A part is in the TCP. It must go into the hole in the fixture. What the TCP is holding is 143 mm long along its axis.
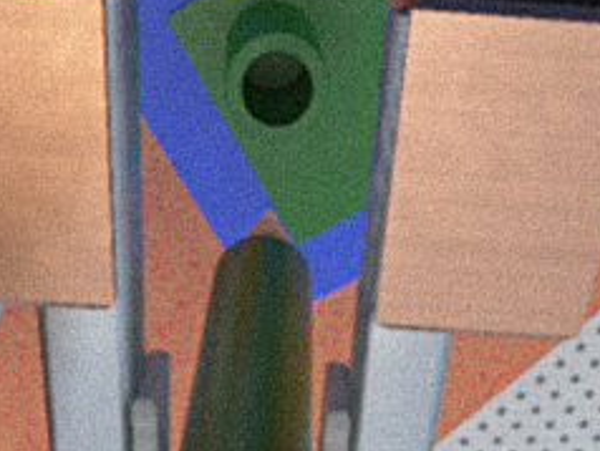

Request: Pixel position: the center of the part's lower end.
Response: x=269, y=212
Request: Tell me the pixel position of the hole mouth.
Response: x=277, y=89
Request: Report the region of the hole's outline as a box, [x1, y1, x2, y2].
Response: [240, 50, 313, 127]
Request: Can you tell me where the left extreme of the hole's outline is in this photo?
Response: x=240, y=90
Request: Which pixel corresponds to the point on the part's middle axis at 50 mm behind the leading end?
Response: x=259, y=320
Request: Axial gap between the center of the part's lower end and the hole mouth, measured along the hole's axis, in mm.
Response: Hard to tell from nearly end-on: roughly 44 to 72 mm. A look from the side would settle it.
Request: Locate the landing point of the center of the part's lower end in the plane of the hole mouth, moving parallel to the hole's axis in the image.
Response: x=263, y=128
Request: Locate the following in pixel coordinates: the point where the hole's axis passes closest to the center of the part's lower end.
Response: x=286, y=166
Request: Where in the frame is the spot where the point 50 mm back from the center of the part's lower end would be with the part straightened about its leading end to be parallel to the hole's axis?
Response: x=277, y=322
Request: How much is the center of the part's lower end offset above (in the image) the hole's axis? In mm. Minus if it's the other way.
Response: -8.8
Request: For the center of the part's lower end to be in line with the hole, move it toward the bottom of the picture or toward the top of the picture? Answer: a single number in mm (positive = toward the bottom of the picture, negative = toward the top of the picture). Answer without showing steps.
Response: -8.8
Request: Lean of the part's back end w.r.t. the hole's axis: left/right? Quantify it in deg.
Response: left, 3°
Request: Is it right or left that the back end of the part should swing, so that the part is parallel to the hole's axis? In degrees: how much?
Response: right, 3°
